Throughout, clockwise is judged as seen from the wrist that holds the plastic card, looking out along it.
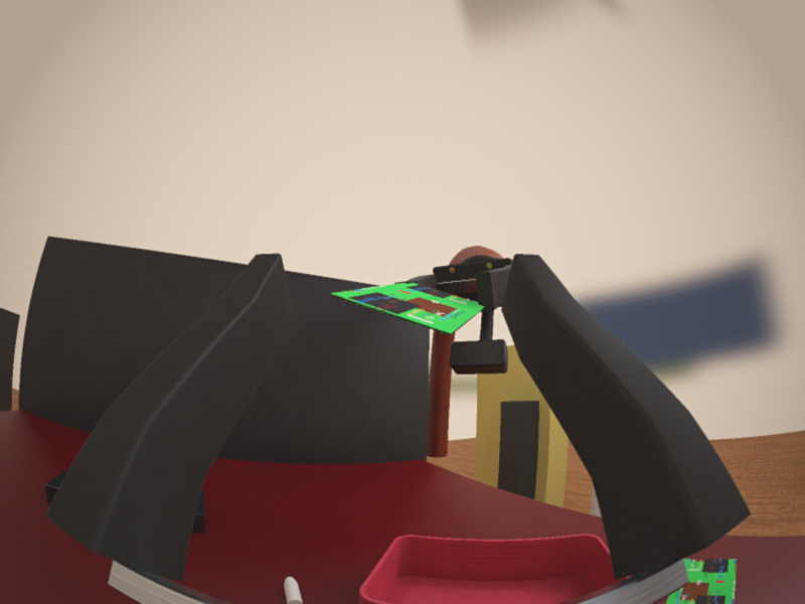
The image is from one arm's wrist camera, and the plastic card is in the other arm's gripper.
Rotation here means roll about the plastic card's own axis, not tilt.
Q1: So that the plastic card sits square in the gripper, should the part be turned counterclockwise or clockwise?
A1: Clockwise

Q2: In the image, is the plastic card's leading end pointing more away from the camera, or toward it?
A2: Toward

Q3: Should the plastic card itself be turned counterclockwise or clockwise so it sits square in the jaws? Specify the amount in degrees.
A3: Clockwise, 21°
